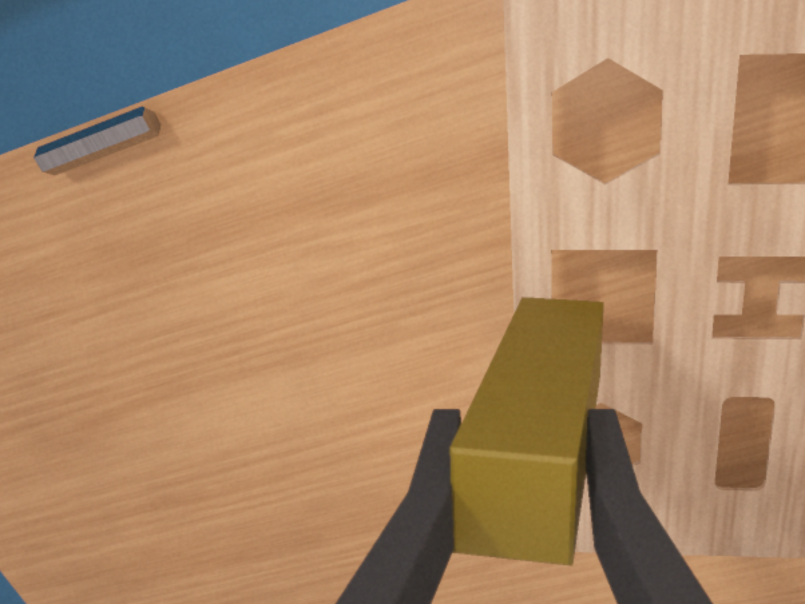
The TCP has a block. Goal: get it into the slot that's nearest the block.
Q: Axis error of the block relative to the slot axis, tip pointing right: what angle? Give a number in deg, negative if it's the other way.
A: 5

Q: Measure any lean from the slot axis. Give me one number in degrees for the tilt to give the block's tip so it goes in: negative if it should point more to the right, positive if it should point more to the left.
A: +5°

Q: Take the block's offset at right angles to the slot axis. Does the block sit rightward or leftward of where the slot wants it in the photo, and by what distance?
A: Leftward, 12 mm

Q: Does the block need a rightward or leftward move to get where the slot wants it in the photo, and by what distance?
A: Rightward, 12 mm

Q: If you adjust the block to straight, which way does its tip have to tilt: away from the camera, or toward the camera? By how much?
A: Toward the camera, 5 degrees

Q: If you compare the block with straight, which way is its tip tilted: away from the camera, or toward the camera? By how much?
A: Away from the camera, 5 degrees

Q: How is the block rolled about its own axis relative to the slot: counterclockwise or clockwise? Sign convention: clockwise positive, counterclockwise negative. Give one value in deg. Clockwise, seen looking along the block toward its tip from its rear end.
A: 2

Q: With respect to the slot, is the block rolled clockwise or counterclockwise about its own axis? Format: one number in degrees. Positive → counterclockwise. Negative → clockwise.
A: -2

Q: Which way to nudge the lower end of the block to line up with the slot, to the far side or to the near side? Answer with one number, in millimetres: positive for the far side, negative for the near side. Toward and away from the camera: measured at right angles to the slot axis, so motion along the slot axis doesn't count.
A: -9

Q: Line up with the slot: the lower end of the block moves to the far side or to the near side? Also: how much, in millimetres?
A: 9 mm to the near side

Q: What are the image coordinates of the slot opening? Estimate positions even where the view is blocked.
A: (603, 298)

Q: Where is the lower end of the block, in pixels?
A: (561, 336)

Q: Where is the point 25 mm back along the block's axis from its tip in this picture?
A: (551, 372)

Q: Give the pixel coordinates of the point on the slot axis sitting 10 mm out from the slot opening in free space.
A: (604, 313)

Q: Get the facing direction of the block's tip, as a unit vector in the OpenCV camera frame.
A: [0.15, -0.34, 0.93]

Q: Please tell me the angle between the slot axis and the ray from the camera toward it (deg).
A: 24

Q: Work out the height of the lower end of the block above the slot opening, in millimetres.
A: 7

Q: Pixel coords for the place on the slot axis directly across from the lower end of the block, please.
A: (603, 308)

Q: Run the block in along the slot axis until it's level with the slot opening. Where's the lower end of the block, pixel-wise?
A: (562, 325)
